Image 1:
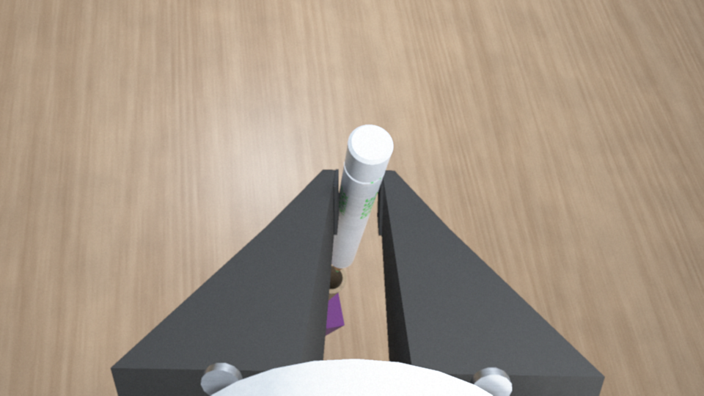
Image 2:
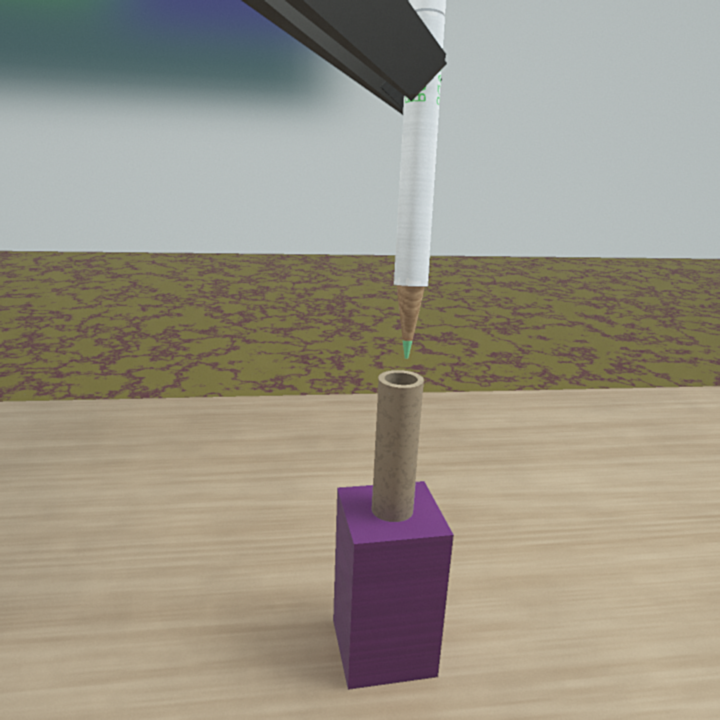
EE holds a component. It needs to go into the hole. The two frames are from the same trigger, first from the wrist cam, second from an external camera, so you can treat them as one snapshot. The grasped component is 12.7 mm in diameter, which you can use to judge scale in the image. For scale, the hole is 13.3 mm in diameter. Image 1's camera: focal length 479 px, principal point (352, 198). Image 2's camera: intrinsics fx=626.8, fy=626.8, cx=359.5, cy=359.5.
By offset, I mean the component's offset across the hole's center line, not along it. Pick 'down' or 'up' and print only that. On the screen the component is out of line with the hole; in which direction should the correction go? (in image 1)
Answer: down

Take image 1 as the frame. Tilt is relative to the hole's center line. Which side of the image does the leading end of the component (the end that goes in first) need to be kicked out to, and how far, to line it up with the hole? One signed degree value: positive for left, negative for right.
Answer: 10°

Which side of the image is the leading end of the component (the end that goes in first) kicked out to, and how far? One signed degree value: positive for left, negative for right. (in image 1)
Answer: -10°

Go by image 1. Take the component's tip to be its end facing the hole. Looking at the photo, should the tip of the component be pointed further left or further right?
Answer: It should be pointed further left.

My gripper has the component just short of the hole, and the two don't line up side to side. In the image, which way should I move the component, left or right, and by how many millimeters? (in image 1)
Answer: Left, 1.1 mm

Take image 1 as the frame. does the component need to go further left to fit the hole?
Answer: yes

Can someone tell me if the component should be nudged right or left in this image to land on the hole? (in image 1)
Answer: It should be nudged left.
